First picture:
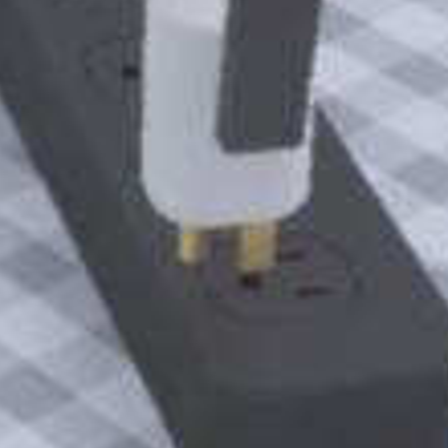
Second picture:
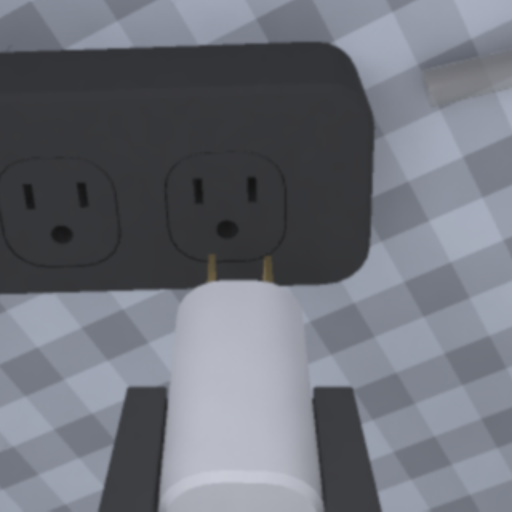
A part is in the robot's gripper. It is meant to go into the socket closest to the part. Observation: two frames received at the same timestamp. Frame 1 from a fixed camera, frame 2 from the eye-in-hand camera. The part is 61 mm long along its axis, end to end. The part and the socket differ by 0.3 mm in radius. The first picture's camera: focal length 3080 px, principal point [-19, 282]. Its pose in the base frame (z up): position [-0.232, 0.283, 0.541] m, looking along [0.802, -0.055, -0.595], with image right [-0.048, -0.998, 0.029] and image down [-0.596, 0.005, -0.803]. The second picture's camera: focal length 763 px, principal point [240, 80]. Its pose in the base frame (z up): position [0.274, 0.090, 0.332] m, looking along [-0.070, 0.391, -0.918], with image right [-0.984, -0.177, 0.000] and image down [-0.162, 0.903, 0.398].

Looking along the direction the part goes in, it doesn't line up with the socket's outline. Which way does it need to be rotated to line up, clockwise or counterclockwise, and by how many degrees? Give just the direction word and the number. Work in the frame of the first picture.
counterclockwise 4
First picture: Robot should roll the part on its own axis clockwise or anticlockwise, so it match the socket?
anticlockwise
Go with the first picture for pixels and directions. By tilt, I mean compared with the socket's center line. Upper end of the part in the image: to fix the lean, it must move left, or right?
right
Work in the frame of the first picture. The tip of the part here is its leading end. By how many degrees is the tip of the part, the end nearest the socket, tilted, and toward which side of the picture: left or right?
2° to the right
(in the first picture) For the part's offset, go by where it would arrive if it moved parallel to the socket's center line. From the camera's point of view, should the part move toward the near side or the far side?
Toward the far side.
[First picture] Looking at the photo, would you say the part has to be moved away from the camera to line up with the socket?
Yes
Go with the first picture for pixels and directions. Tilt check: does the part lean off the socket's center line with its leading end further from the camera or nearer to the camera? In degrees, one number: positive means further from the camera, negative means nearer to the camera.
+1
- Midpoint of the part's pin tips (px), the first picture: [221, 252]
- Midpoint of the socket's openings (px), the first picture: [278, 277]
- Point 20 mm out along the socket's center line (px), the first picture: [286, 196]
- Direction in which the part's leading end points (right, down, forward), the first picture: [0.01, 0.79, 0.61]
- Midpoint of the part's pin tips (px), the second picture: [239, 282]
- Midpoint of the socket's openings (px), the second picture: [226, 208]
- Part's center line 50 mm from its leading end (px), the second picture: [240, 477]
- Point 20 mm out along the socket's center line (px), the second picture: [224, 260]
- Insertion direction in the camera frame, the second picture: [0.00, -0.40, 0.92]
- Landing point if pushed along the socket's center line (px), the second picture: [239, 255]
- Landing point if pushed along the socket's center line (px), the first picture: [217, 294]
